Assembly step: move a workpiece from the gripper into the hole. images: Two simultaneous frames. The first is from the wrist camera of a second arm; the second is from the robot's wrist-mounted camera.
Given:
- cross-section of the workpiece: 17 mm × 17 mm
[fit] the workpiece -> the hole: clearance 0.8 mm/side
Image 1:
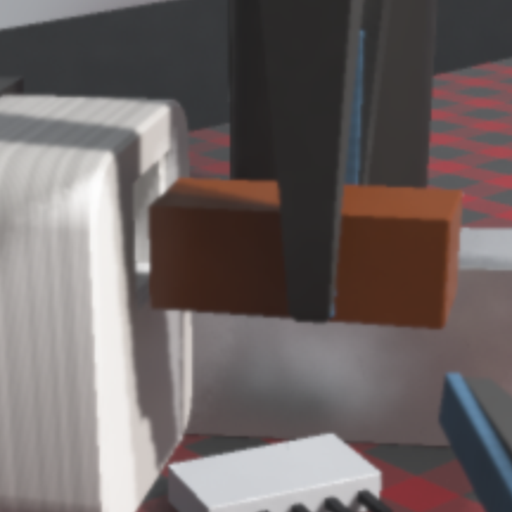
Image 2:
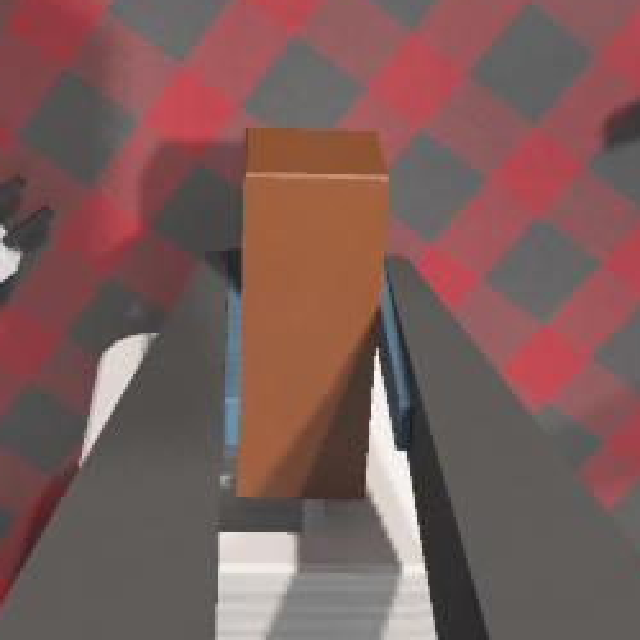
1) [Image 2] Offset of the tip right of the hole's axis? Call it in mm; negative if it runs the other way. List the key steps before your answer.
Tip at (298, 465), hole at (244, 485)
Gap along the axis ≈ 3.7 mm
Pushed straight in, it lands at (297, 486)
Its miss has a component of 53.2 px right
Scale that way ≈ 7.14 px/mm
Offset = 53.2 / 7.14 = 7.5 mm
Answer: 7.5

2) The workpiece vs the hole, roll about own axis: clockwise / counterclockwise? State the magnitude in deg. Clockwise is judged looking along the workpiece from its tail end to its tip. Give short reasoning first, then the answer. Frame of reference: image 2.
Across its tip, its midline runs from (239, 463) to (356, 466)
Matched to the hole, that would run from (239, 464) to (356, 465)
So it's rolled about 1° clockwise
Answer: 1° clockwise

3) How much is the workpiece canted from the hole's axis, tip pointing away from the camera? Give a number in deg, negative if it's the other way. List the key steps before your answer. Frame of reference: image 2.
If it were straight, the workpiece would be seen about 56° from end-on
It's seen about 56° from end-on
Its tail end leans 56 - 56 = 0°
Answer: 0

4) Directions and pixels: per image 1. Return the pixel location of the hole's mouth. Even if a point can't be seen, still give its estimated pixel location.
(154, 229)

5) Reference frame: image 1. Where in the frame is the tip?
(163, 242)

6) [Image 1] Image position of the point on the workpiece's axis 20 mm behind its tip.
(285, 249)

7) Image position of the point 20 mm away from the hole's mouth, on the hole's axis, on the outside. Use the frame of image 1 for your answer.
(272, 235)

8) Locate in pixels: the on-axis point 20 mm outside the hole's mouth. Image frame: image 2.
(247, 360)

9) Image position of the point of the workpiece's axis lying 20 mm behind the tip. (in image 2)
(304, 337)

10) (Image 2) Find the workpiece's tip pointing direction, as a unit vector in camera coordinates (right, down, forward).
[-0.03, 0.89, 0.45]

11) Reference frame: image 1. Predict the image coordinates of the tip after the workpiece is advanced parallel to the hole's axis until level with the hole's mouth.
(141, 241)
